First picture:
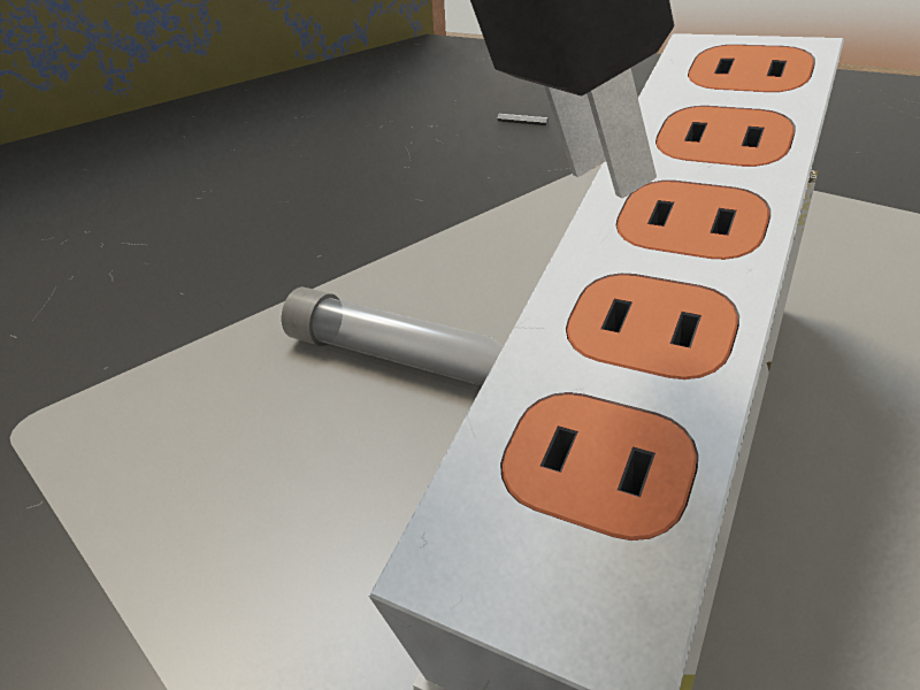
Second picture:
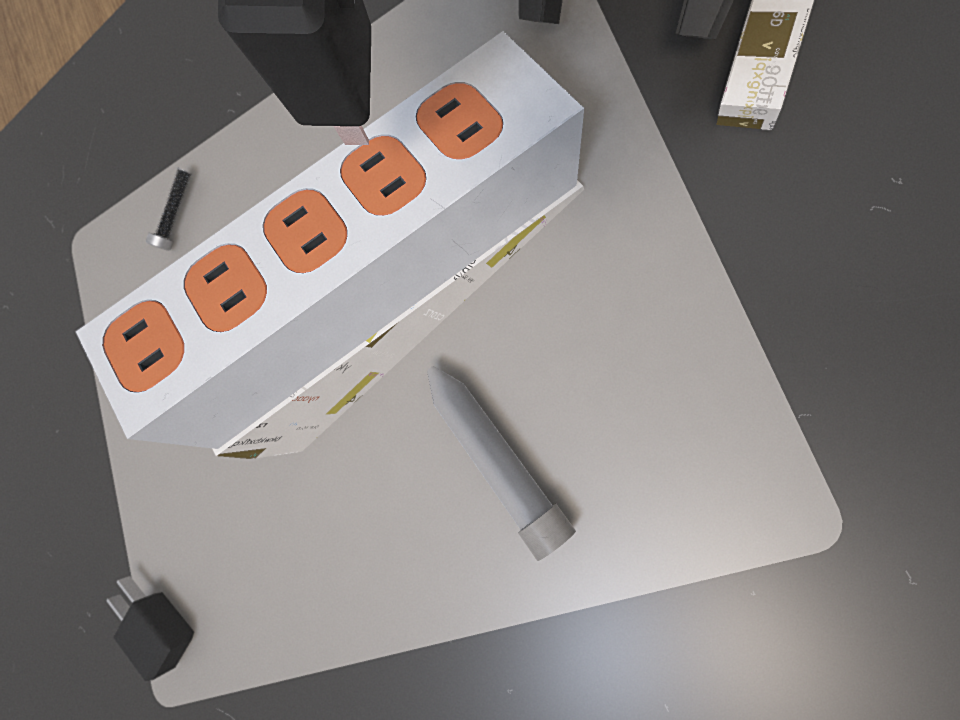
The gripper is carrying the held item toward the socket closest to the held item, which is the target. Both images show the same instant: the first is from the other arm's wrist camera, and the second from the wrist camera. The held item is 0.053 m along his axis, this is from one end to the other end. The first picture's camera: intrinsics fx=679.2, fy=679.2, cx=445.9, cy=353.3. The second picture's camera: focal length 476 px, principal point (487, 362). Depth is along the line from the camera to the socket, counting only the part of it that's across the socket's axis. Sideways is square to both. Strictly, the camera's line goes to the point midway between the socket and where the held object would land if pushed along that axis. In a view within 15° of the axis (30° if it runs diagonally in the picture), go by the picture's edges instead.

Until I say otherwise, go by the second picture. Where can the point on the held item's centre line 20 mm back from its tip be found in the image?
(333, 72)
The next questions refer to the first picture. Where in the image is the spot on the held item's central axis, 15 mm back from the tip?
(587, 87)
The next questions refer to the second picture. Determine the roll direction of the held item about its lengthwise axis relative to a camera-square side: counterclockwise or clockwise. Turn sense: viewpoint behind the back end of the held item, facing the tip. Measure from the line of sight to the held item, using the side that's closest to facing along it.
Clockwise
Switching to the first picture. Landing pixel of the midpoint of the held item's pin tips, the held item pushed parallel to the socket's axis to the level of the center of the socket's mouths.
(613, 314)
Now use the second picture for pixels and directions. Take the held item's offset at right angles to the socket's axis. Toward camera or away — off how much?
6.9 mm toward the camera.
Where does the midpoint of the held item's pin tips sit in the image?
(357, 118)
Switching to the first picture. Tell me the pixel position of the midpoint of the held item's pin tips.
(613, 178)
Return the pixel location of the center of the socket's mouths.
(650, 322)
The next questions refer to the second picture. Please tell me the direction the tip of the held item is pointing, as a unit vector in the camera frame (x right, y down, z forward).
[0.00, 0.01, 1.00]
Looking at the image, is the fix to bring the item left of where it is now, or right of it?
The fix is to bring it left.
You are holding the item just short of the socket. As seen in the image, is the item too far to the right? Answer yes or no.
Yes
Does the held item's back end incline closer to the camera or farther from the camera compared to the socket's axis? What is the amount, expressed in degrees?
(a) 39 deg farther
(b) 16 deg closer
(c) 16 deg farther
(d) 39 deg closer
b
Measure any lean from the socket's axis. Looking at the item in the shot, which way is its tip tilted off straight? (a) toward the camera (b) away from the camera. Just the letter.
b
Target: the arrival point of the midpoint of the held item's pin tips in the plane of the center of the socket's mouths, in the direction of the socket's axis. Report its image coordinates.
(393, 188)
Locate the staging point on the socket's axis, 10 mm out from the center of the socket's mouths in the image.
(371, 153)
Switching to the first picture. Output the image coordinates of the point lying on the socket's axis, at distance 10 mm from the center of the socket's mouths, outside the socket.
(652, 282)
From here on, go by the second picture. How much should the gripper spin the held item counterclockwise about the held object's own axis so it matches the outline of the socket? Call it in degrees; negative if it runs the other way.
38
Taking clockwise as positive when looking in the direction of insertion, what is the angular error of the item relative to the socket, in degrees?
38°
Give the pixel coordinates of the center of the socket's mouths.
(382, 174)
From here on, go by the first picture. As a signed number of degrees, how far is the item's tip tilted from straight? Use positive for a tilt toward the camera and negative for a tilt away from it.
+7°
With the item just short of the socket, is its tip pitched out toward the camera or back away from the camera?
Out toward the camera
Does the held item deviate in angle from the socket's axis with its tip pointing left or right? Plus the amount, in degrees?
14 deg right
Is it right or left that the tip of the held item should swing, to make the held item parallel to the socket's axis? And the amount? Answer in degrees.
14 deg left
